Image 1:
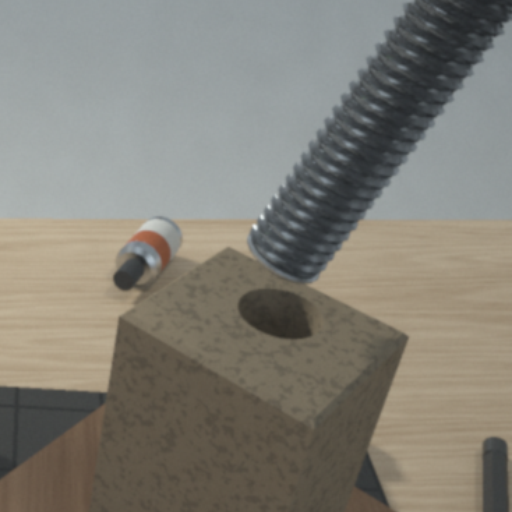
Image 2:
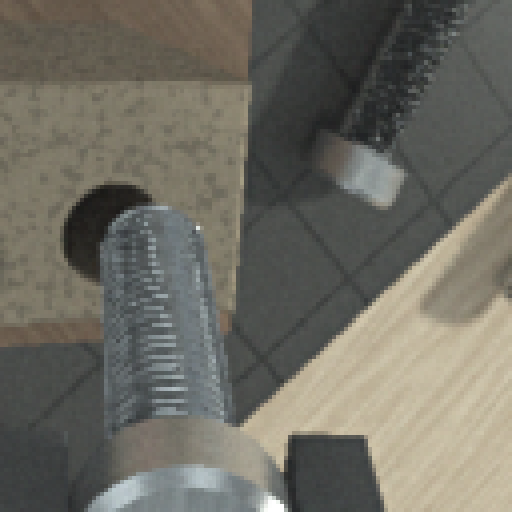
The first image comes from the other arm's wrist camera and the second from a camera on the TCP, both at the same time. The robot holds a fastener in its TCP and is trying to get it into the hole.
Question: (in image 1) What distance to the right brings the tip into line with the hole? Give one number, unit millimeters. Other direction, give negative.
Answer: 2.5
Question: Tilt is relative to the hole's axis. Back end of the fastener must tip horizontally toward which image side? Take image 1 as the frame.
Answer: Left
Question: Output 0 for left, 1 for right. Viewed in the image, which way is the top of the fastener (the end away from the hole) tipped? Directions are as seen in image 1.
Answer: 1
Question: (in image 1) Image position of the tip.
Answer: (281, 258)
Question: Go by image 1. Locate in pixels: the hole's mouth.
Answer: (280, 312)
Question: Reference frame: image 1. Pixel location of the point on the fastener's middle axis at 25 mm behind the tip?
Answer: (355, 154)
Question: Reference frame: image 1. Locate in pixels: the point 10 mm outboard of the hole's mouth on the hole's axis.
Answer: (291, 271)
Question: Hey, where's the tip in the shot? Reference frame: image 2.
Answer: (153, 249)
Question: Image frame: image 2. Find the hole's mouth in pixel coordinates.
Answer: (113, 235)
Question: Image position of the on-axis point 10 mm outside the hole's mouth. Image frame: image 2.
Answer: (133, 252)
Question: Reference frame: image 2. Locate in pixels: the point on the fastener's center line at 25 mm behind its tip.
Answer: (161, 330)
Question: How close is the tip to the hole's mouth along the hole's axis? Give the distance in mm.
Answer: 12.4 mm
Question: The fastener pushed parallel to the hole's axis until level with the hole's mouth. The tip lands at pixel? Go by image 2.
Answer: (127, 228)
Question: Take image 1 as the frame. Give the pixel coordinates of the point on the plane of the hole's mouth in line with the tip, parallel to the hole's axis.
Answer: (267, 309)
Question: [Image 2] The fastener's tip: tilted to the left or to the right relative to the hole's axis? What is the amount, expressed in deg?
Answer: 16° right
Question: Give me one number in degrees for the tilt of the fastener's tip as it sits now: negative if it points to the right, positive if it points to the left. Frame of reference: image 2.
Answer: -16°
